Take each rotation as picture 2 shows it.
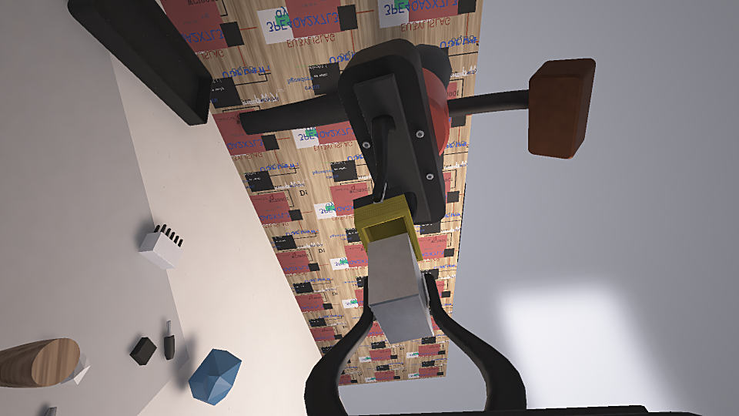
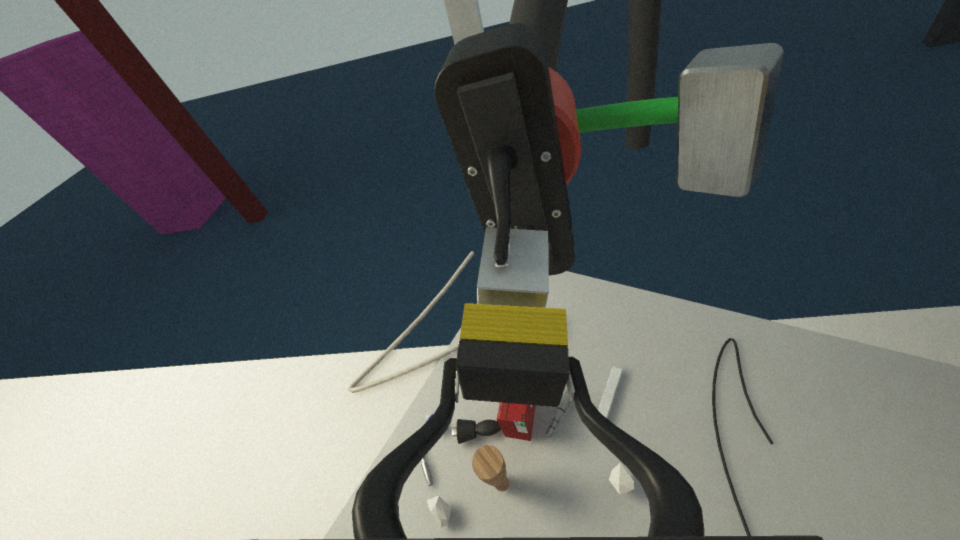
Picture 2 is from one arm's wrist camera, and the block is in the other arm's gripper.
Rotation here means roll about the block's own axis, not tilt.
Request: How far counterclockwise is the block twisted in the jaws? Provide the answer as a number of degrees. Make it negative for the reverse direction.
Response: -15.7
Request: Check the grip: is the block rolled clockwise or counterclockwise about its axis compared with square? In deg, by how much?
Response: clockwise, 15.7°
